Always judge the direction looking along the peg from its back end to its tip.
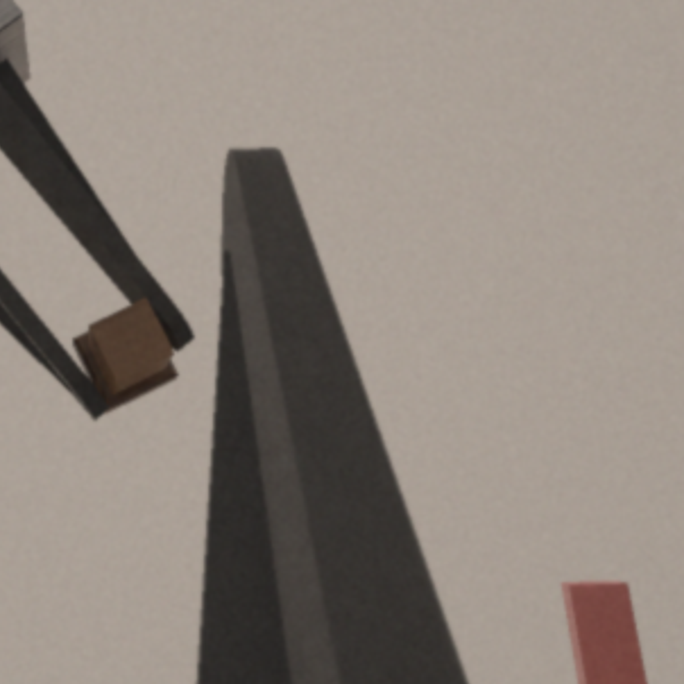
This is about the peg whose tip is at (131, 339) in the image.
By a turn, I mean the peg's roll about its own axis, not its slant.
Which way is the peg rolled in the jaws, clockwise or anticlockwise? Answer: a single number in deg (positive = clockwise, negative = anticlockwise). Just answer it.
-13.2
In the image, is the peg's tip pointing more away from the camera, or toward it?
Toward
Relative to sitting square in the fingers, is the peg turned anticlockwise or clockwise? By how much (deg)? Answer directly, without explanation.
13.2 degrees anticlockwise
